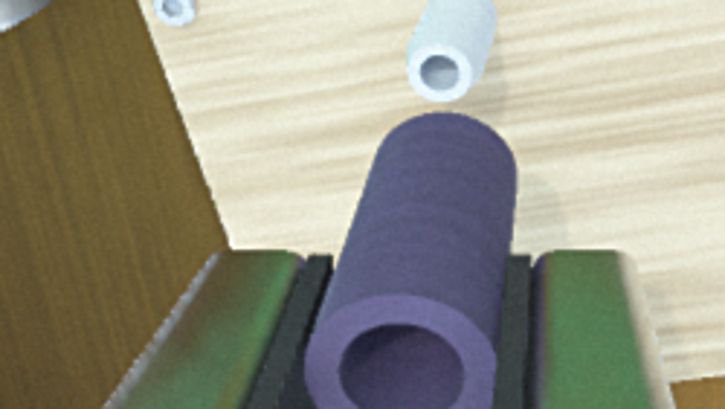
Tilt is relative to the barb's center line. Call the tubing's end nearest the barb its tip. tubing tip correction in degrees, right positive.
2.8
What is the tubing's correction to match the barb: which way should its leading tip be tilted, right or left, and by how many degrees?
Right, 2.8 degrees
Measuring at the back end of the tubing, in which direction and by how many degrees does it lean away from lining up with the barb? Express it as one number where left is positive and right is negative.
-2.8°
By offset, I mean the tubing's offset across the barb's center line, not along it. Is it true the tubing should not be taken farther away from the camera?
Yes
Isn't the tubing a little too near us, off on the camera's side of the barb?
No
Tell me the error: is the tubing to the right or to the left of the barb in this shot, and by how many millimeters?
To the right, 4.1 millimeters
